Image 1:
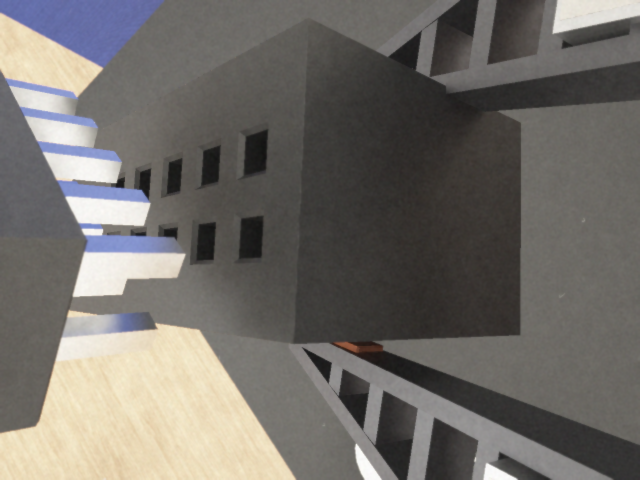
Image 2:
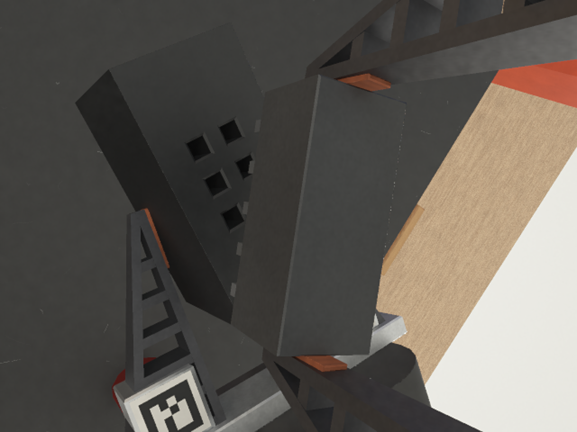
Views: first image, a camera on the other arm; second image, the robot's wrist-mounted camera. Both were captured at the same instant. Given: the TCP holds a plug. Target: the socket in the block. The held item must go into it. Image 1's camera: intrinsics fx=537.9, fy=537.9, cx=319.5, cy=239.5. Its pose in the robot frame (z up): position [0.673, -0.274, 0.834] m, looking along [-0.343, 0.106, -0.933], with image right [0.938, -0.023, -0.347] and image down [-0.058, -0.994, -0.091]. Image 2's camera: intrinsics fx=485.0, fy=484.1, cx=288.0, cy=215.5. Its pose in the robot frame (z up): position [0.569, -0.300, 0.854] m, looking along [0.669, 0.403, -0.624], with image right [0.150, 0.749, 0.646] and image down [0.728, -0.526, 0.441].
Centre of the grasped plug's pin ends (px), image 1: (106, 201)
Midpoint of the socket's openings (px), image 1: (169, 209)
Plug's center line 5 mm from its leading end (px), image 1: (55, 197)
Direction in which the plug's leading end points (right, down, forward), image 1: [0.74, 0.03, 0.68]
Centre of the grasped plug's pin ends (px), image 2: (266, 211)
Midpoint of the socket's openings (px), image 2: (249, 208)
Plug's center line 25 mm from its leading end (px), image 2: (338, 221)
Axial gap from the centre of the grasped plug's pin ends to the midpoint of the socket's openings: 7 mm
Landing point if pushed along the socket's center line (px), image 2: (249, 210)
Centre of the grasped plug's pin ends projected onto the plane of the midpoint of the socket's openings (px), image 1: (170, 210)

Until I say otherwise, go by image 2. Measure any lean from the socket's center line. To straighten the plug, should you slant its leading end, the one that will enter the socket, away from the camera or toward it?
toward

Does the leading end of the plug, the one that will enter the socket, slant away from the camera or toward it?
away

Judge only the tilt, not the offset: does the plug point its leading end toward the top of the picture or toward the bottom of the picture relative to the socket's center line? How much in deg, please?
Up, 2.5 deg

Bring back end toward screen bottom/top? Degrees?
Toward screen top, 2.5°

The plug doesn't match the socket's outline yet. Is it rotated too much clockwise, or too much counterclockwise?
It's rotated too much clockwise.

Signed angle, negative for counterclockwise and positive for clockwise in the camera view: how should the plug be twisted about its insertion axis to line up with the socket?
-36.4°

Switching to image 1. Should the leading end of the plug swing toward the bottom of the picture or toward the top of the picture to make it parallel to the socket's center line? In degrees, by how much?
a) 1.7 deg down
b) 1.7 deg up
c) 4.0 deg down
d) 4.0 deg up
c

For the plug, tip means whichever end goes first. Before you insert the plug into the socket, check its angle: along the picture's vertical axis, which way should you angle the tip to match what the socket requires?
Down
